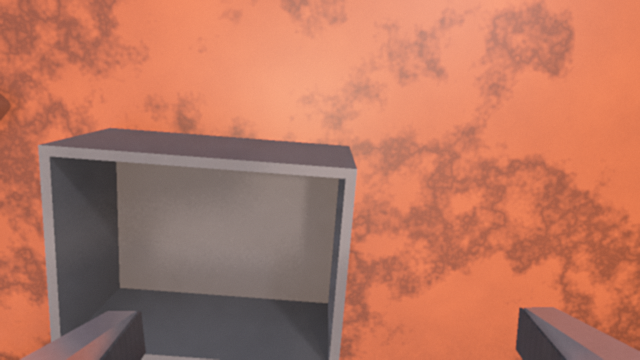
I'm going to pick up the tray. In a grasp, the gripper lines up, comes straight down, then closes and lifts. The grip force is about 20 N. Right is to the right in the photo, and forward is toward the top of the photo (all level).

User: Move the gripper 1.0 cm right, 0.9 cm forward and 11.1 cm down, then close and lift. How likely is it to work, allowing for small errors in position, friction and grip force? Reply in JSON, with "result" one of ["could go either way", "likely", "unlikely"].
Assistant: {"result": "likely"}

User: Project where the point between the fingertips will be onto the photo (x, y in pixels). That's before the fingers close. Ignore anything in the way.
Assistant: (348, 184)
